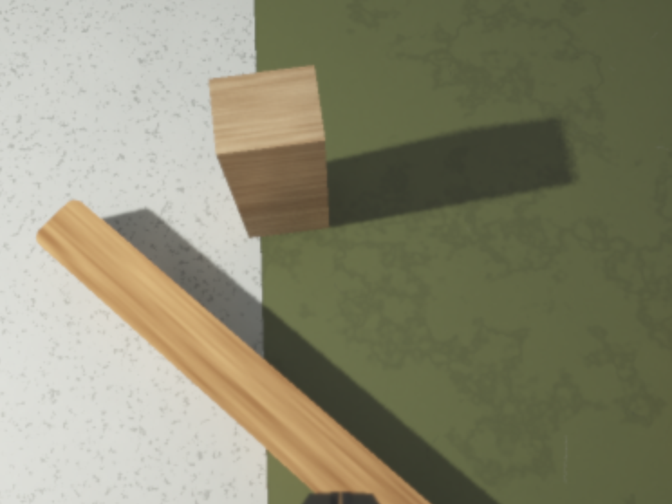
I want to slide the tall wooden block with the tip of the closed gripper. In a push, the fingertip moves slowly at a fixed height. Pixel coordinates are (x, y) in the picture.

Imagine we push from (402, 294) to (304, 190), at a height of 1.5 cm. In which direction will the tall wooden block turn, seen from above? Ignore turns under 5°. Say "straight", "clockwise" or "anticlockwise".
anticlockwise
